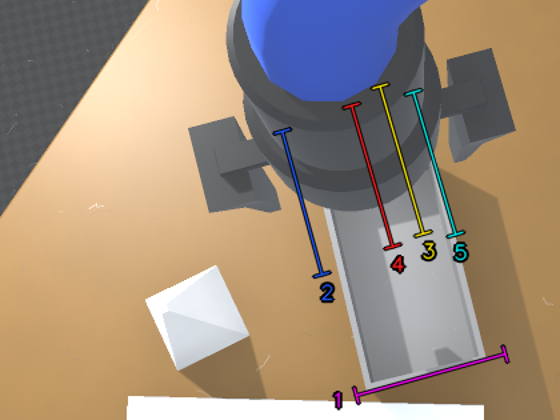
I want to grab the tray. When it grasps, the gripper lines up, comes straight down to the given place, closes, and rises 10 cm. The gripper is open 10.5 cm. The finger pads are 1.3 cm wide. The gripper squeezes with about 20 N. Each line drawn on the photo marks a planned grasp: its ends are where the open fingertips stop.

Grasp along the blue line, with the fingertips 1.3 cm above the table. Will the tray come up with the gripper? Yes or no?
No
